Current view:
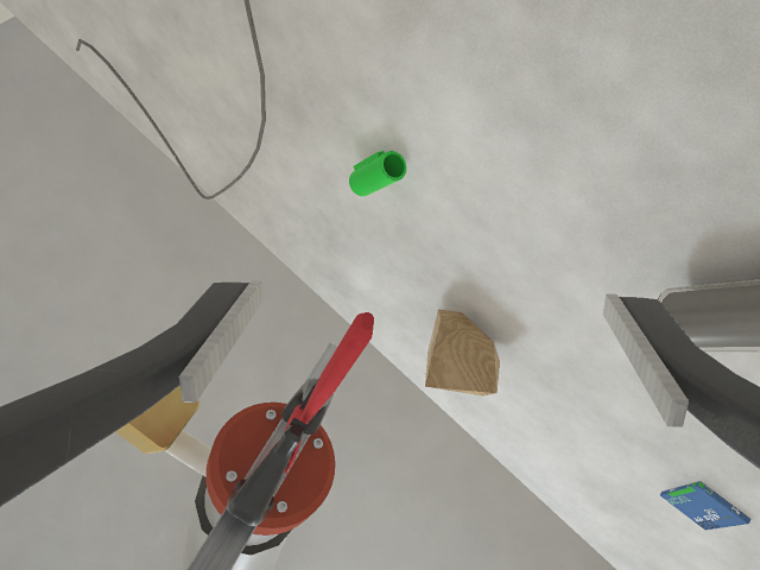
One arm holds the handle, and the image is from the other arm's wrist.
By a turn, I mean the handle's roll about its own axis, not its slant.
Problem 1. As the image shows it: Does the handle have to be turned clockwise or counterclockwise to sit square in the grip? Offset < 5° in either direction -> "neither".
Clockwise
